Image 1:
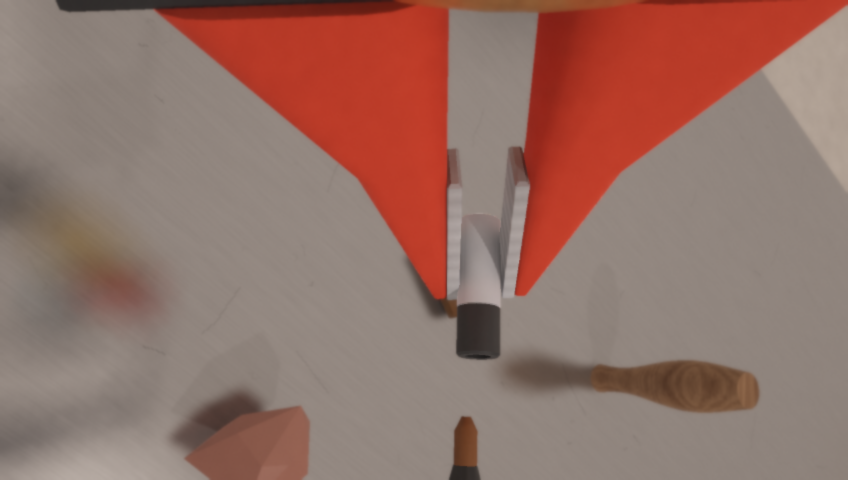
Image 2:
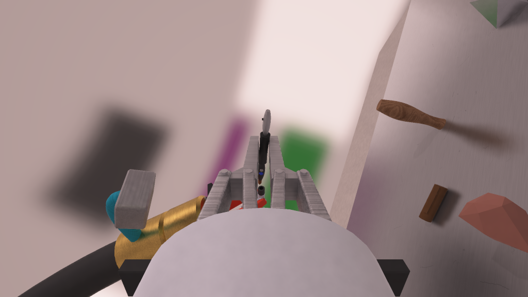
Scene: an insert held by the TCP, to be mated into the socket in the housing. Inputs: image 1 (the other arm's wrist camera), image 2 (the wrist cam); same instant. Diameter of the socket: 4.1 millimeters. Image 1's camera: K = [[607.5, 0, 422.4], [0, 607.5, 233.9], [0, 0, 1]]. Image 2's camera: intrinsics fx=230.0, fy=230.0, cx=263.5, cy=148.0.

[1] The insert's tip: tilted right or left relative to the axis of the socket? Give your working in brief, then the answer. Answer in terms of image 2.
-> Tip at [259, 183]
50 mm back along its center line: [263, 146]
If it were straight, that would be at [259, 146]
The difference has a component of 3.9 px right
At about 1.15 px/mm, that's 3.9 / 1.15 = 3.4 mm
Its rear end leans asin(3.4 / 50) = 4° that way, so its tip points left
Answer: Left

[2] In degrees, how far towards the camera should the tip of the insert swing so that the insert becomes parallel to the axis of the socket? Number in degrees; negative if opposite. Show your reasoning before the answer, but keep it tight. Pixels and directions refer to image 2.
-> If it were straight, the insert would be seen about 40° from end-on
It's seen about 40° from end-on
Its rear end leans 40 - 40 = 0°
Answer: 0

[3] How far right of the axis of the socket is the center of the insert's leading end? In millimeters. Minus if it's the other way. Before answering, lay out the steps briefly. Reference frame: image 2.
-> Tip at [259, 183], socket at [261, 188]
Gap along the axis ≈ 9.6 mm
Pushed straight in, it lands at [259, 189]
Its miss has a component of 1.8 px left
Scale that way ≈ 0.96 px/mm
Offset = 1.8 / 0.96 = 1.9 mm
Answer: -1.9
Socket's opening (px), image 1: [478, 356]
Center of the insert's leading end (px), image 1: [466, 416]
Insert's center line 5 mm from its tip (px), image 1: [465, 450]
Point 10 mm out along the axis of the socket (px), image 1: [477, 420]
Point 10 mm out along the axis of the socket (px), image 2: [261, 181]
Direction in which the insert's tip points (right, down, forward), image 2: [-0.09, 0.75, 0.65]
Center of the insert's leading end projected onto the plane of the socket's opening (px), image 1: [467, 354]

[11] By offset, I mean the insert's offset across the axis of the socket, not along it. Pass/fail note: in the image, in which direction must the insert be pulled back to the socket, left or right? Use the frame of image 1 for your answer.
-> Right
